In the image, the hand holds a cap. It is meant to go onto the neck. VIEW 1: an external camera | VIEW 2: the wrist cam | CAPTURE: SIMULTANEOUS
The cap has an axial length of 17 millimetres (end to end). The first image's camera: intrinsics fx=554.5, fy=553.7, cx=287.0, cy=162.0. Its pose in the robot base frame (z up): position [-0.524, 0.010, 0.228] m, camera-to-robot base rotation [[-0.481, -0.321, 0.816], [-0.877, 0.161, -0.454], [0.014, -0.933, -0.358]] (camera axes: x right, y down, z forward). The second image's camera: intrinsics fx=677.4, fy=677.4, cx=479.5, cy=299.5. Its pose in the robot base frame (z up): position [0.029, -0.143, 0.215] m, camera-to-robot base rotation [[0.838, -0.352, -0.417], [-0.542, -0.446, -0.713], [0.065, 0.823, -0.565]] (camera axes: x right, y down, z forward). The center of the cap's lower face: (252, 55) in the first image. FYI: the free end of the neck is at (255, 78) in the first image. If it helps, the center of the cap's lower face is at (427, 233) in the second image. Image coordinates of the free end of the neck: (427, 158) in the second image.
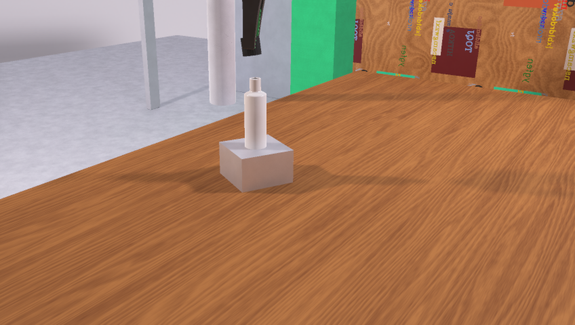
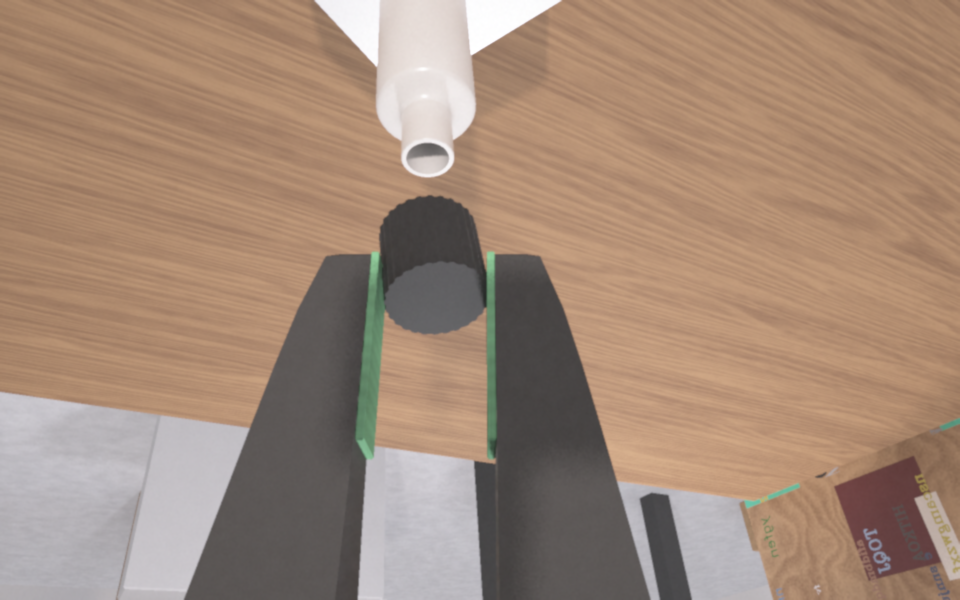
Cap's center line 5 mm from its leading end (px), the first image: (251, 49)
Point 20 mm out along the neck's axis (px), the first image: (255, 58)
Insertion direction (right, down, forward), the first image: [-0.01, 0.93, 0.36]
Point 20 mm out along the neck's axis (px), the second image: (430, 230)
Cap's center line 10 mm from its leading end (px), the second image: (433, 270)
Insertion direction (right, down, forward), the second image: [-0.07, -0.82, 0.56]
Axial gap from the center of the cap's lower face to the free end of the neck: 23 mm
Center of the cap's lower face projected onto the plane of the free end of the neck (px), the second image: (425, 149)
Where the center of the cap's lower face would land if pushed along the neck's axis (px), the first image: (252, 78)

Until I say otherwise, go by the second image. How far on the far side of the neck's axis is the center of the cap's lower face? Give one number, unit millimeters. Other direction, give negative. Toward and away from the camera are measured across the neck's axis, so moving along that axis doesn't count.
-3

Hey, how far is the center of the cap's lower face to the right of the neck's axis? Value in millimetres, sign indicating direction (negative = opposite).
0

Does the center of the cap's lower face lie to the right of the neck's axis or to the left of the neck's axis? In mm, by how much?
0 mm

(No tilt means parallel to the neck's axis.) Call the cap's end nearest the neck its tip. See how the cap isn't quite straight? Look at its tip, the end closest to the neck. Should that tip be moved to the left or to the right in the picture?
Right

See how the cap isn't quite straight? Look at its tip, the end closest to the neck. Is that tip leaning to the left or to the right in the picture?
Left

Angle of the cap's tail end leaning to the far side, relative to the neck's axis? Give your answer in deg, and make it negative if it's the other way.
-8

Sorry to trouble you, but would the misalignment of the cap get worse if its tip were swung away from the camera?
Yes

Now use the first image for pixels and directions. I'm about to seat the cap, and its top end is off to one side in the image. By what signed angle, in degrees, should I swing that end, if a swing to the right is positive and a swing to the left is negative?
7°

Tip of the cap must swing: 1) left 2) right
1
